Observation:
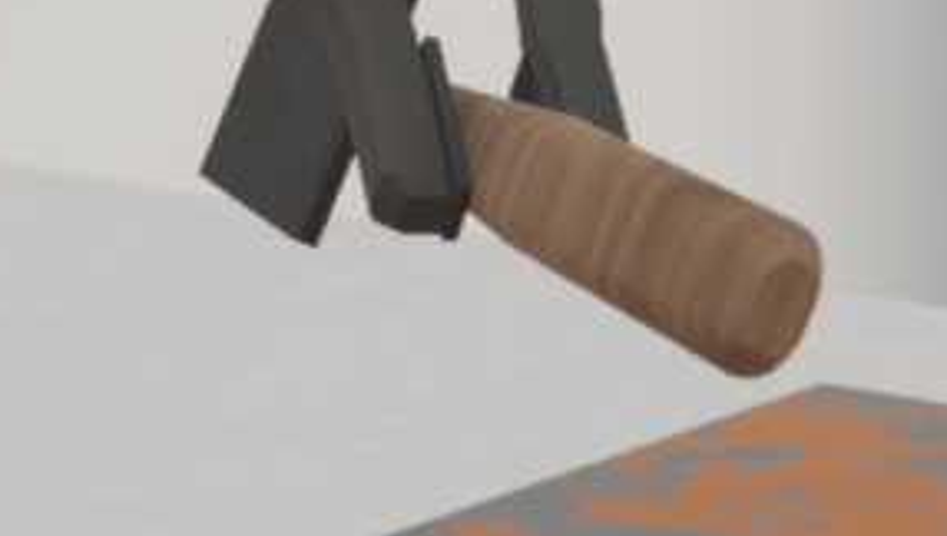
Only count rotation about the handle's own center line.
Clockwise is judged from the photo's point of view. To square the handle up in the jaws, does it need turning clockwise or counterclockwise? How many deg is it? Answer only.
20° counterclockwise

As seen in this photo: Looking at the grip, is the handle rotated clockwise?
Yes

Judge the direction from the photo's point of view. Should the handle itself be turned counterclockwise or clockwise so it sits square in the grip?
Counterclockwise

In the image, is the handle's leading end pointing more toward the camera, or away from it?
Toward

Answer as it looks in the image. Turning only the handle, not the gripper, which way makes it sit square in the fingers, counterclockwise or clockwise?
Counterclockwise
